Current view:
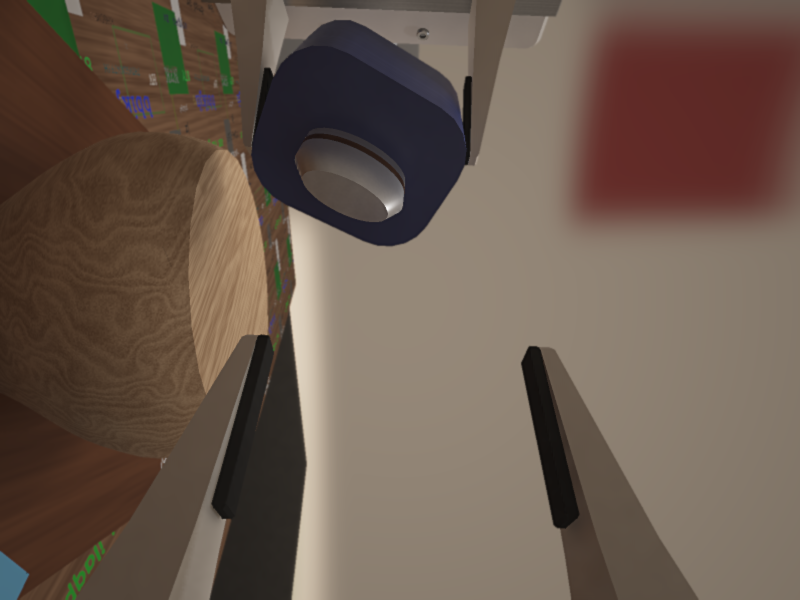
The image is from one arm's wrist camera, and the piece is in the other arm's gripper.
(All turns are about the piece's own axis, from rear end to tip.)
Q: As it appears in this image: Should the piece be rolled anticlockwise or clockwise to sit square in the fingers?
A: anticlockwise
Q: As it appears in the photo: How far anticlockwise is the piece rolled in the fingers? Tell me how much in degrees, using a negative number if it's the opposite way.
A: -27
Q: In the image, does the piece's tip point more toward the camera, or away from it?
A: toward
